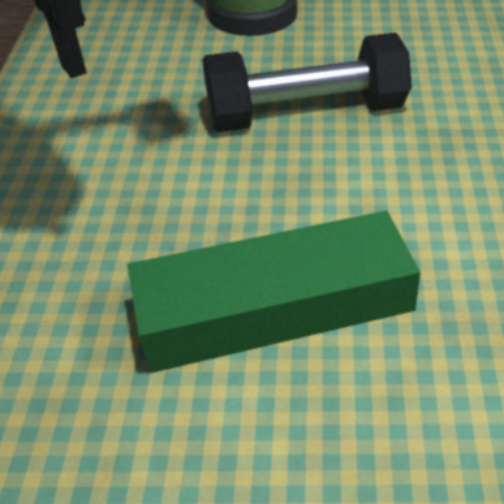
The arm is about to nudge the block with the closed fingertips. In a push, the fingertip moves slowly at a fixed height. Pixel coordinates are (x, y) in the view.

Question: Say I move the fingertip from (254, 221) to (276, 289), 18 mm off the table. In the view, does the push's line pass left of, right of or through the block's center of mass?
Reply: Through it

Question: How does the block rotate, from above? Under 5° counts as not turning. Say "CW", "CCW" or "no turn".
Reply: no turn
